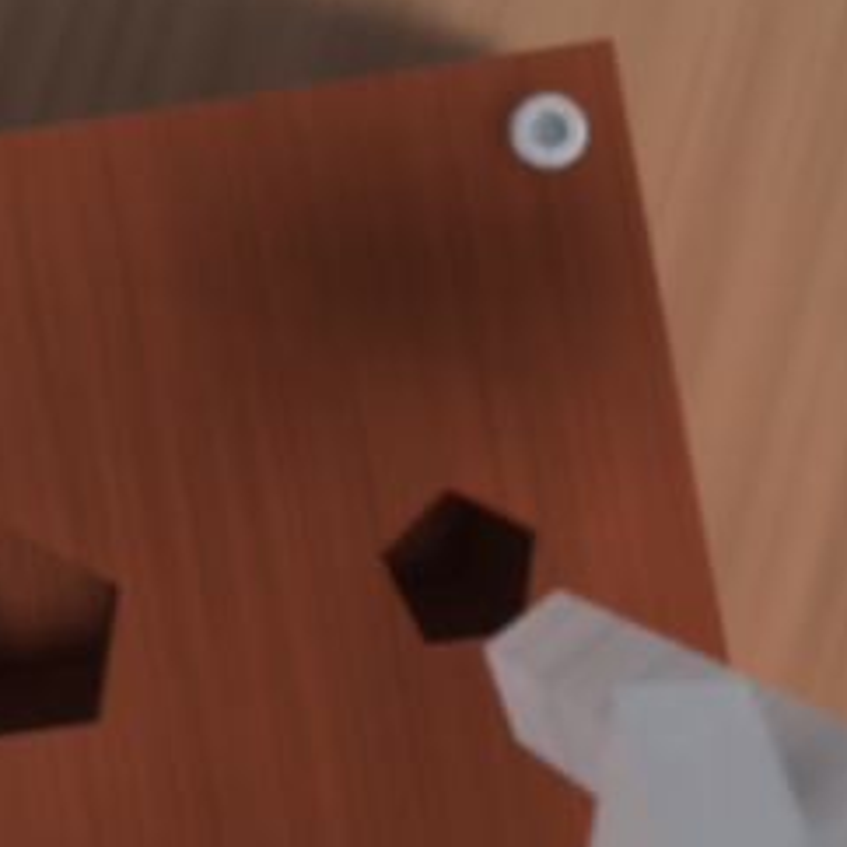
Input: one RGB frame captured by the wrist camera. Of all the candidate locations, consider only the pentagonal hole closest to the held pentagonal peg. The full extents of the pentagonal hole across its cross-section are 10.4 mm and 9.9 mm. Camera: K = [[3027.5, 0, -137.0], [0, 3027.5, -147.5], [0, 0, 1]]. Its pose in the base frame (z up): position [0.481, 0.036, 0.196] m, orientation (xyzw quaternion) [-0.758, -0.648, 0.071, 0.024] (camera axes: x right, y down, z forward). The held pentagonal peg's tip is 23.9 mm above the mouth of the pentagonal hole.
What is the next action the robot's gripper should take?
Tilt the held pentagonal peg's rear end 4 degrees left, pivoting on its tip. Twist it 8 degrees counterclockwise, as seen from its rear end. Move the held pentagonal peg 2.6 mm left and 3.0 mm up in the image. Then slide it straight in.
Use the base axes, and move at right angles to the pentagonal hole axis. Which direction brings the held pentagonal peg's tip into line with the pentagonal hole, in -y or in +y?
-y
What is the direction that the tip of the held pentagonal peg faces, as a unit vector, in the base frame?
[0.00, -0.08, -1.00]
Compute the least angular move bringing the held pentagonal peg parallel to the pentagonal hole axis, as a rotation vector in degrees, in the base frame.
[4, 0, 0]
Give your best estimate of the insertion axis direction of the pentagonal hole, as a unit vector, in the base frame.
[0.00, 0.00, -1.00]
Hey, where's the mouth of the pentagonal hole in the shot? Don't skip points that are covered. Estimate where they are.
(463, 572)
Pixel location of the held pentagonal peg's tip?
(559, 670)
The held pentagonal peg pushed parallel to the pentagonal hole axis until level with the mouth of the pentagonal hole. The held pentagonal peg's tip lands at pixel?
(504, 619)
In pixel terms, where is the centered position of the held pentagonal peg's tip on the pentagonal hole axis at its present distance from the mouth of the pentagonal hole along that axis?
(512, 616)
